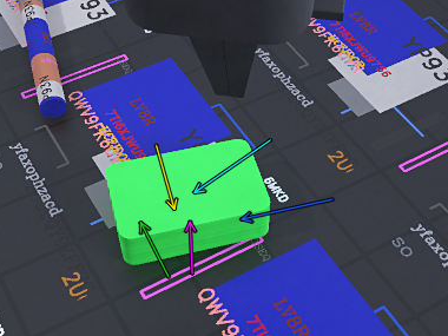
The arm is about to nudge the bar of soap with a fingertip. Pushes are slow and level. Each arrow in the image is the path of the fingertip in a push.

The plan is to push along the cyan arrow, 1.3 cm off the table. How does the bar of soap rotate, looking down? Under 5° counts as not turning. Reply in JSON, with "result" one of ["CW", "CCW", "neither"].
{"result": "neither"}
